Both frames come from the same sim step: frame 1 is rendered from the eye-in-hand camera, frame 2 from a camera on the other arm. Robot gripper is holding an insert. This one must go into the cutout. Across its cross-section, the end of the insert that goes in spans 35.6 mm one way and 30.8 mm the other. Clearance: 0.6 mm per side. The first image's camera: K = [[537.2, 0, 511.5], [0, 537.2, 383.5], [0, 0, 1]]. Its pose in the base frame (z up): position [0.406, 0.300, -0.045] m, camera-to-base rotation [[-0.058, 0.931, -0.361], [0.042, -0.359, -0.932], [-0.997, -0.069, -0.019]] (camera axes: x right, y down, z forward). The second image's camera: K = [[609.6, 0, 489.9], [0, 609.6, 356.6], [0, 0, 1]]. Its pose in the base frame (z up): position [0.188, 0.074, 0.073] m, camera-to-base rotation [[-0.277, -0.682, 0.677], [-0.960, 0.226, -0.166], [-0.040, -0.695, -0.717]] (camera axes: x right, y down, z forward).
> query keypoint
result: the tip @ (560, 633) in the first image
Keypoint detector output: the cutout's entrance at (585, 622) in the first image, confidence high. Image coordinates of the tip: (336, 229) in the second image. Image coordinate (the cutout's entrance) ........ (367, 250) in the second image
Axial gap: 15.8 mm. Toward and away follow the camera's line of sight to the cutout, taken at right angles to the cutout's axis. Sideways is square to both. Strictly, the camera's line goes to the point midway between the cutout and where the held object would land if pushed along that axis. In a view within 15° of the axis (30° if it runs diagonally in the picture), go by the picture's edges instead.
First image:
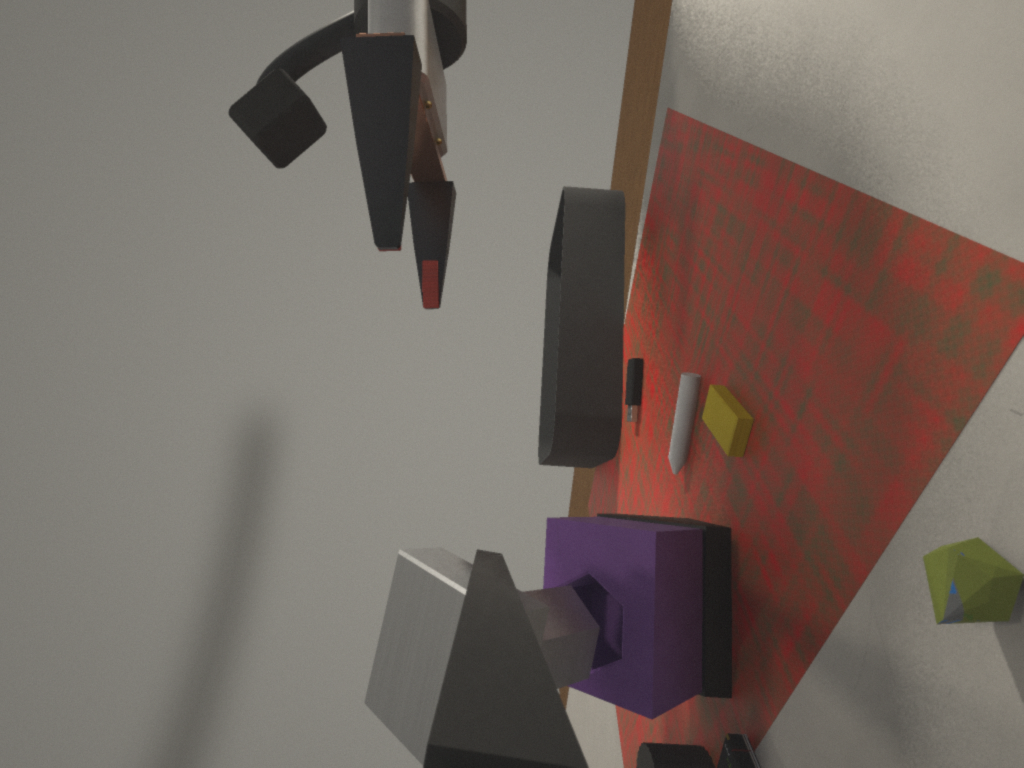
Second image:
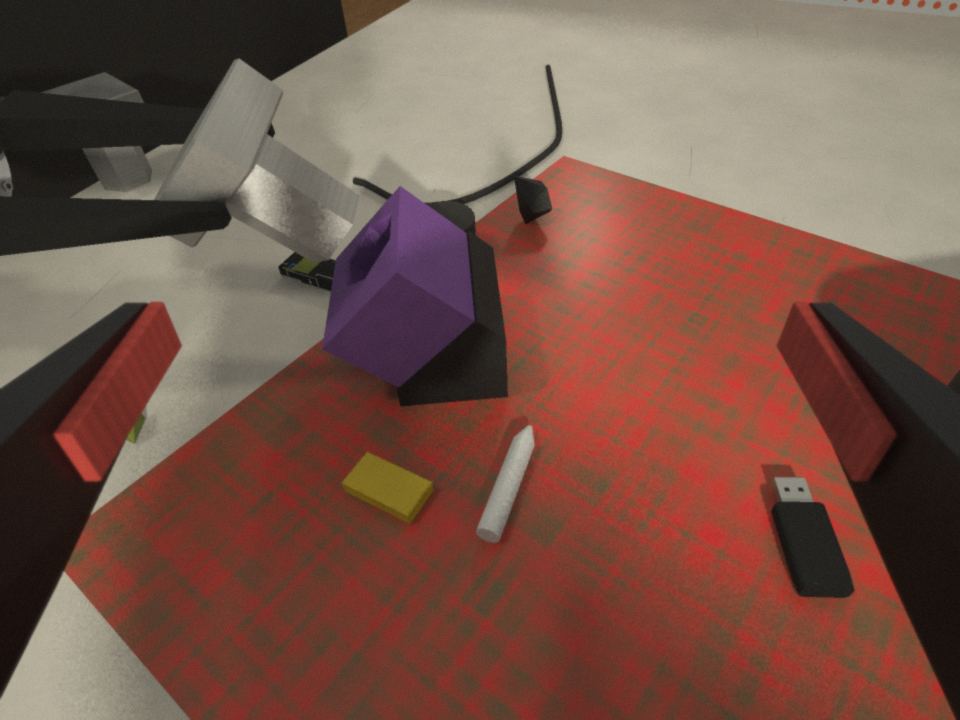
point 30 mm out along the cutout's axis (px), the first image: (535, 635)
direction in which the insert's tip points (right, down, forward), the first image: [0.68, 0.19, 0.71]
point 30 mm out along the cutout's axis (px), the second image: (306, 212)
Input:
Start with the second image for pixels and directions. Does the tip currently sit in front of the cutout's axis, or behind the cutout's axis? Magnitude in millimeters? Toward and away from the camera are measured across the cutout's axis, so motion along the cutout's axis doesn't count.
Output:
behind, 1 mm
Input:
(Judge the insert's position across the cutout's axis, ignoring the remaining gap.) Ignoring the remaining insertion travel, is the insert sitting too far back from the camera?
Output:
Yes.
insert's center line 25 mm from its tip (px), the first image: (515, 643)
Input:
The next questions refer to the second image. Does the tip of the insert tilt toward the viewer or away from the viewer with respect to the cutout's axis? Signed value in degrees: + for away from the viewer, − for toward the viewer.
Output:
1
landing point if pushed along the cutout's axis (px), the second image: (367, 249)
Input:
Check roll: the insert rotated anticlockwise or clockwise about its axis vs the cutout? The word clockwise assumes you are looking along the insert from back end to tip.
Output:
clockwise
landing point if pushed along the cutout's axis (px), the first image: (585, 626)
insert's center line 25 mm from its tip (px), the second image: (283, 196)
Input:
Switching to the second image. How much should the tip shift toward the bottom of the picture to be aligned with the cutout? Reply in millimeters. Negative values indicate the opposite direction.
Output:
1
